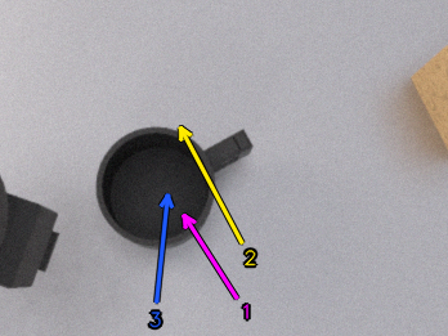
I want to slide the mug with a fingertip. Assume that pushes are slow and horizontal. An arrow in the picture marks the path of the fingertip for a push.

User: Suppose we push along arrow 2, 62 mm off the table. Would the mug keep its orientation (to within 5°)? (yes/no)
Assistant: no
